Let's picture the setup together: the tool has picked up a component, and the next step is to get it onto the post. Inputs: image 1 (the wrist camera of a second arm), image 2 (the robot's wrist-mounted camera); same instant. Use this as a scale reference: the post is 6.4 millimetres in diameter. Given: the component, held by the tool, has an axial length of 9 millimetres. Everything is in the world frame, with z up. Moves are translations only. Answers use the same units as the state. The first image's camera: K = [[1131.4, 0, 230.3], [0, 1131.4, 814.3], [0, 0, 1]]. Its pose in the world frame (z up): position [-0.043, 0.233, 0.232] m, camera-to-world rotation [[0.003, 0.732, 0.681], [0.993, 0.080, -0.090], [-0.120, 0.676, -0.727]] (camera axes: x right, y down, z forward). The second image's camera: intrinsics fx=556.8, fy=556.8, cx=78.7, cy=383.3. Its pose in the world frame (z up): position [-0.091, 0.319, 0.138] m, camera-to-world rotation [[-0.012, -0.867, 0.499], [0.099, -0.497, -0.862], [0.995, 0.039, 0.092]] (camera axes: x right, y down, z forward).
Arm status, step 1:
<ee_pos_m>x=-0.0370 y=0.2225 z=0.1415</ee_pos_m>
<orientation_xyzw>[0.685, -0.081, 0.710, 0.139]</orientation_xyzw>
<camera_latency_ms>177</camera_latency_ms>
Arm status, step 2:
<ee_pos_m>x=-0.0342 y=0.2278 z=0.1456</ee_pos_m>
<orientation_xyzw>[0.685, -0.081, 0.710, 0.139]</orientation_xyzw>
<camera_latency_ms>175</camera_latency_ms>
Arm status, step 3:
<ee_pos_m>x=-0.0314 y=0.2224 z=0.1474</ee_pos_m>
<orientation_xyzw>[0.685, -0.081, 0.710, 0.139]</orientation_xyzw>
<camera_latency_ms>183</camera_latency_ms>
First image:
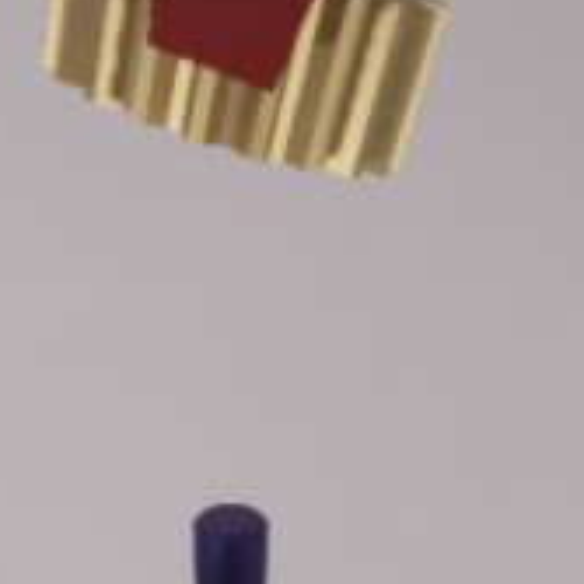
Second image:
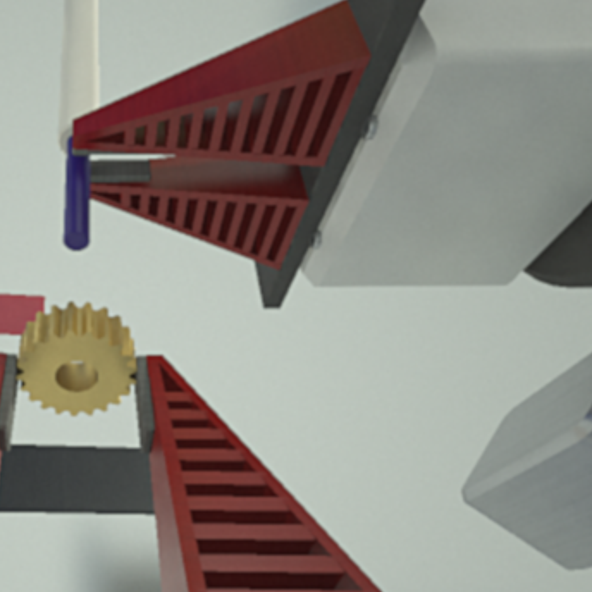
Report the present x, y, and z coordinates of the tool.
x=-0.0314 y=0.2224 z=0.1474
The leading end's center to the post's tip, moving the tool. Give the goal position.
x=-0.0025 y=0.2227 z=0.1476
